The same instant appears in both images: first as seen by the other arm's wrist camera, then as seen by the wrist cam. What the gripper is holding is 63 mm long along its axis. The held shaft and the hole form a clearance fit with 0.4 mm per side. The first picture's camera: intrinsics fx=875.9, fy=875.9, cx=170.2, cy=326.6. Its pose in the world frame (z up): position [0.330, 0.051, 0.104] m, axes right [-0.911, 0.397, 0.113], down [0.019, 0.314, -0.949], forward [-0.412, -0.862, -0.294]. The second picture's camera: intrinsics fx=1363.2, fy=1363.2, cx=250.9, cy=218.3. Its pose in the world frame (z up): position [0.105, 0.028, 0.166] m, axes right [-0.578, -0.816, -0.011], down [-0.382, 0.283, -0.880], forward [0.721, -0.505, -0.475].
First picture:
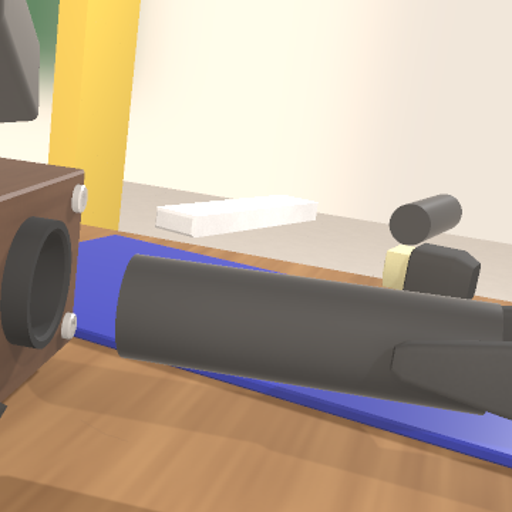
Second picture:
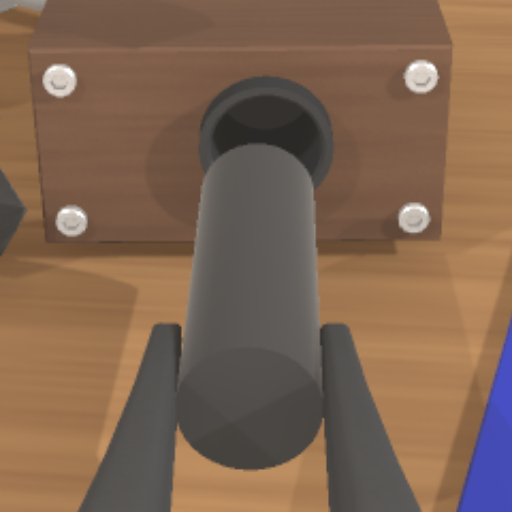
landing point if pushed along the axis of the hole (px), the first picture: (47, 292)
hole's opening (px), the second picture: (266, 149)
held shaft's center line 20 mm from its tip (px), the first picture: (238, 322)
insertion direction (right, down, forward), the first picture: [-0.97, -0.17, 0.16]
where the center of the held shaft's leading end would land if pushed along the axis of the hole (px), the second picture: (257, 154)
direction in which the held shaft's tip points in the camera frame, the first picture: [-0.97, -0.15, 0.19]
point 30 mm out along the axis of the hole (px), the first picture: (208, 311)

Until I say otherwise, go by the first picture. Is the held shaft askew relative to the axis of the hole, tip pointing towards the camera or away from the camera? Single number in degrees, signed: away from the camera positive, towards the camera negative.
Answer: 1.4
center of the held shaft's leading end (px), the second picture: (257, 195)
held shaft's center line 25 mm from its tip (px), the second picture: (254, 267)
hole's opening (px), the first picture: (50, 285)

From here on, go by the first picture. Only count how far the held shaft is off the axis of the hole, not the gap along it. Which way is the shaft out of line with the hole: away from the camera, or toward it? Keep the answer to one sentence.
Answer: It is out of line toward the camera.

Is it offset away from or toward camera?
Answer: Toward
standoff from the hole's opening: 15.8 mm
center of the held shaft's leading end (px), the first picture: (130, 305)
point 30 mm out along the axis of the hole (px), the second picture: (267, 230)

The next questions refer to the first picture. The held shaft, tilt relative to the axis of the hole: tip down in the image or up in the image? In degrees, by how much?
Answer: 1.1° down
